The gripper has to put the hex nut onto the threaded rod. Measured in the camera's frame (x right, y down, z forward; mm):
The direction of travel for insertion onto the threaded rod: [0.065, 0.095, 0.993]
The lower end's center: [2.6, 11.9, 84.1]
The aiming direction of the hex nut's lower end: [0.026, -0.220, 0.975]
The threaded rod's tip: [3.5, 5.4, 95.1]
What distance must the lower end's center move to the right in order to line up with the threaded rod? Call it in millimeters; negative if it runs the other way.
0.2
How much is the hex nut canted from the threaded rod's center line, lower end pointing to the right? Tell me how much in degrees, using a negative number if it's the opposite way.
-2.1
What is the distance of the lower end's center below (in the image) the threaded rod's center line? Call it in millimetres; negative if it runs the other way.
7.5
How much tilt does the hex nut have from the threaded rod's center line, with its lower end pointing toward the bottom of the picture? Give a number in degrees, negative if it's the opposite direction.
-18.2
